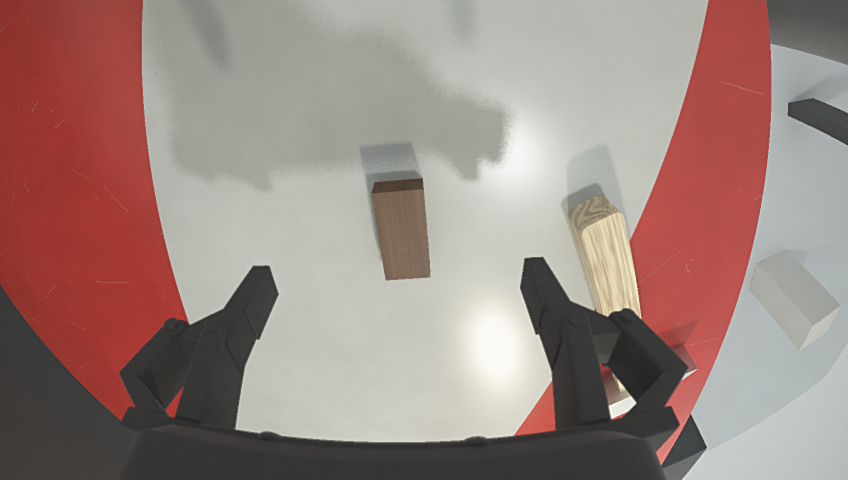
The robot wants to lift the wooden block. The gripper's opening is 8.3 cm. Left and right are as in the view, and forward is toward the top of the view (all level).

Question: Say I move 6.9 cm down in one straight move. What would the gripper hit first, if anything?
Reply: The table

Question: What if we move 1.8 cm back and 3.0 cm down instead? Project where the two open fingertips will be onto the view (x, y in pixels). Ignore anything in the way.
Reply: (305, 271) and (498, 265)

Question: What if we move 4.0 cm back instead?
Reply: (299, 356) and (504, 353)

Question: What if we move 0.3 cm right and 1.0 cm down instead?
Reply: (289, 263) and (523, 256)

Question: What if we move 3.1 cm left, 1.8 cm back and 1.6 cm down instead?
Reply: (231, 289) and (426, 287)
